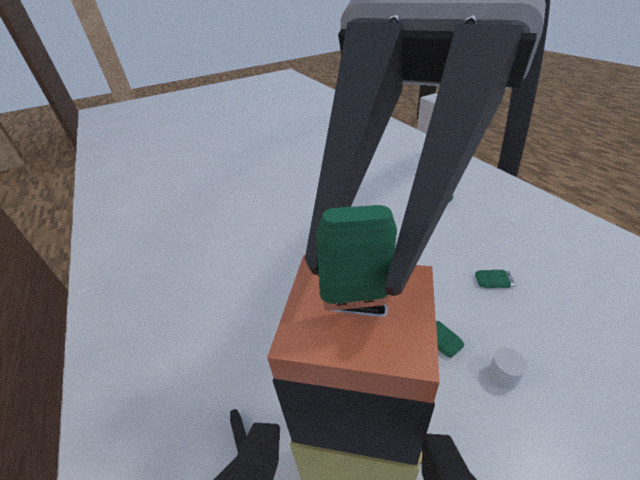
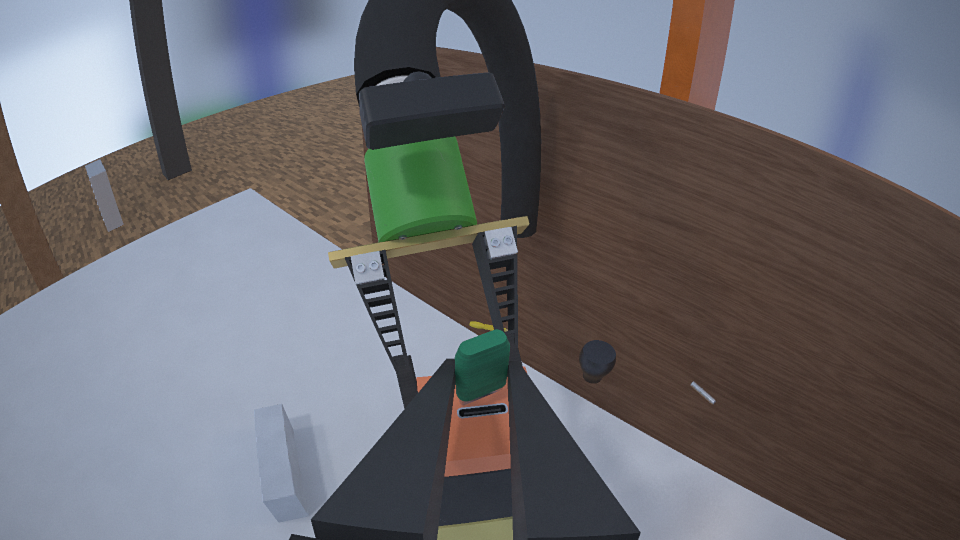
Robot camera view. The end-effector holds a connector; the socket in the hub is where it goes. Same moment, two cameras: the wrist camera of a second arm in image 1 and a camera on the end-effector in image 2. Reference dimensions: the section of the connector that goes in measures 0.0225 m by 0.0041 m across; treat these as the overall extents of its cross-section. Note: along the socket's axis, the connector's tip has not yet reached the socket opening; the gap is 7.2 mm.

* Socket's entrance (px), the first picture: (355, 306)
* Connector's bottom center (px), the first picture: (354, 304)
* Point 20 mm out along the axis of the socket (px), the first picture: (354, 270)
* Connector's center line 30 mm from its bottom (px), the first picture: (356, 238)
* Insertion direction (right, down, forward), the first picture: [0.05, 0.78, 0.62]
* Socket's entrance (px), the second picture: (482, 410)
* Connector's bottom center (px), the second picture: (481, 394)
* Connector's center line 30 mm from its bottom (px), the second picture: (482, 355)
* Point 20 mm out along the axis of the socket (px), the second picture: (484, 384)
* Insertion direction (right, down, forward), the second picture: [-0.03, 0.81, 0.58]
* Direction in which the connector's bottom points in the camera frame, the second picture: [-0.02, 0.76, 0.65]
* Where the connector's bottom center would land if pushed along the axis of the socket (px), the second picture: (480, 403)
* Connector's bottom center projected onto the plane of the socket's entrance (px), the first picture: (354, 316)
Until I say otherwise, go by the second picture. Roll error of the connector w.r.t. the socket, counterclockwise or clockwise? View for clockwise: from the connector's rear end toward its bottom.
Counterclockwise
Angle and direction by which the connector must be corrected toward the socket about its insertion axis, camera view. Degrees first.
18° clockwise
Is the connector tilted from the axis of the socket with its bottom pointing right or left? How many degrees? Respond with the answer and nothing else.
Right, 1 degree
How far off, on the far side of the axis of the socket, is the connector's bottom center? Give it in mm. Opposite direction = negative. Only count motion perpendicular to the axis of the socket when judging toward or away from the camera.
+4
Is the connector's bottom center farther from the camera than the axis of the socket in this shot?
Yes
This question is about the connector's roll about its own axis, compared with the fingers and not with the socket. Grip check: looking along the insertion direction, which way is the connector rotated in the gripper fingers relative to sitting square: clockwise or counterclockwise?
Counterclockwise
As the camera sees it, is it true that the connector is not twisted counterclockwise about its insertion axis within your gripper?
No
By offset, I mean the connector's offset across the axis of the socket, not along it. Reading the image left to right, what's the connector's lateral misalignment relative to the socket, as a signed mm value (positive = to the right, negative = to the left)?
-1 mm
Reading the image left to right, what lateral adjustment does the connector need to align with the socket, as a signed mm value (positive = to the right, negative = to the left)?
+1 mm
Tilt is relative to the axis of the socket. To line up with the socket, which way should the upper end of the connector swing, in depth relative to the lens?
Away from the lens
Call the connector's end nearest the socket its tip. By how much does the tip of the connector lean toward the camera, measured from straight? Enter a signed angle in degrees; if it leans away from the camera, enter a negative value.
-5°
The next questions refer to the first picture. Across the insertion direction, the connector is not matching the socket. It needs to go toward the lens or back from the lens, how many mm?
Back from the lens, 4 mm.
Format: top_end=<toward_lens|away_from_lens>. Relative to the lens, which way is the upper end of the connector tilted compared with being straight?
top_end=away_from_lens
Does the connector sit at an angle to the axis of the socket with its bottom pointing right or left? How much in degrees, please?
Left, 2 degrees
